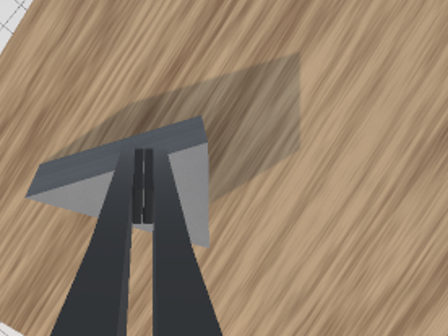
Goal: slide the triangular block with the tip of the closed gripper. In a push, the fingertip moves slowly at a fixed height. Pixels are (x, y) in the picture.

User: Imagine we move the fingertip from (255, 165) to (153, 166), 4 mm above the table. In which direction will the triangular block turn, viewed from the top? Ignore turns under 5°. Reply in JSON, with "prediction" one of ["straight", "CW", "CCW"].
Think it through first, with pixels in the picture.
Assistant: In the picture, it goes mostly left.
The center of mass is at (147, 178). Projected to the push's height, it's at (147, 166).
The push's line passes through the center of mass.
Pushing left, through the center of mass, slides it with almost no turn.
Answer: {"prediction": "straight"}
